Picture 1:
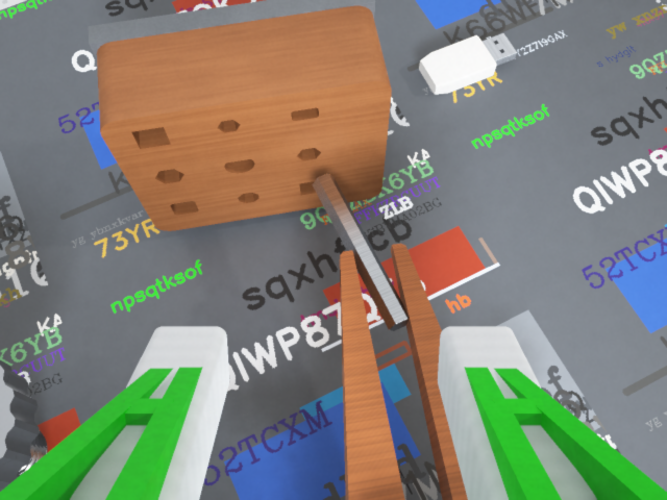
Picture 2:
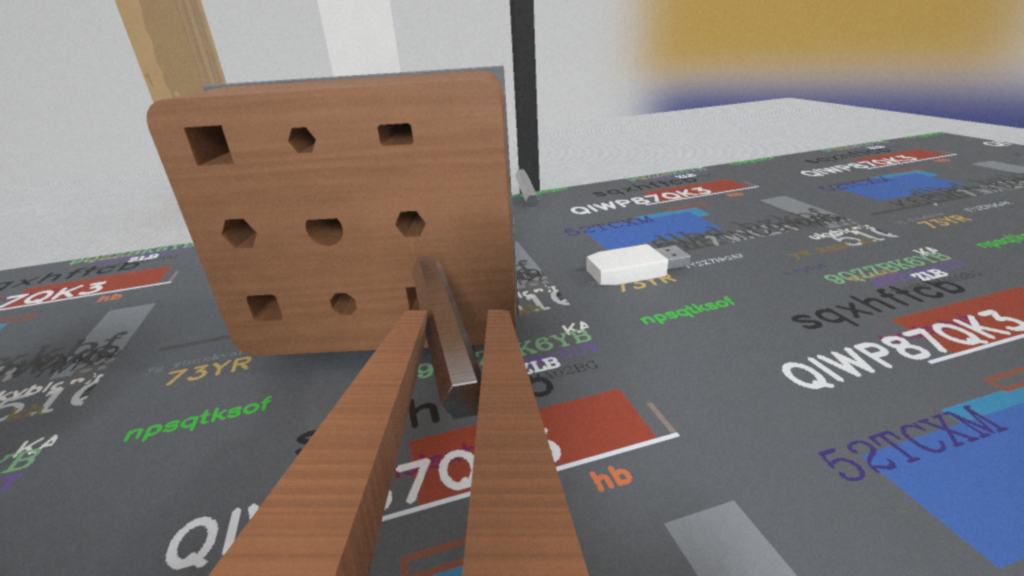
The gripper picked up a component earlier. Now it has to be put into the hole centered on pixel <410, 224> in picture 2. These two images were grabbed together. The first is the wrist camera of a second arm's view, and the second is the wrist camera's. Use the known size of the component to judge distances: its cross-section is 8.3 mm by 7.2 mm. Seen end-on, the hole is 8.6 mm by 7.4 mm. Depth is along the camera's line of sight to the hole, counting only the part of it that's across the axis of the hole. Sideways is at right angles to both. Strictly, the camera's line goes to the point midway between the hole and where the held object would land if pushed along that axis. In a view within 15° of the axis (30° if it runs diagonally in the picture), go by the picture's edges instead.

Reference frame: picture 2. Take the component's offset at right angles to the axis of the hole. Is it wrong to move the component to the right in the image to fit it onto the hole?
Yes

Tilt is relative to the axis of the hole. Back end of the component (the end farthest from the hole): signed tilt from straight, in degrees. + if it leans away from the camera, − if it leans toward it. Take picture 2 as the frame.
-9°

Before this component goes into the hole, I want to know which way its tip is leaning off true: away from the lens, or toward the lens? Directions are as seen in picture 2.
Away from the lens

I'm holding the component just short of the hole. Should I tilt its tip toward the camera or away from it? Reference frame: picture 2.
Toward the camera.

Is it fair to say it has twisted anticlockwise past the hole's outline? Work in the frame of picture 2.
No

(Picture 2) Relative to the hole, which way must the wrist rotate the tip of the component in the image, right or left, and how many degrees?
Right, 13 degrees

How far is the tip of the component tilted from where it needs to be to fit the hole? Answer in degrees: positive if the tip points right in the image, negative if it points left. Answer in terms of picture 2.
-13°

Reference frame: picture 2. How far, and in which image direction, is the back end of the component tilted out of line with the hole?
13° to the right

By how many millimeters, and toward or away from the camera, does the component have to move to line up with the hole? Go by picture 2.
8 mm toward the camera.
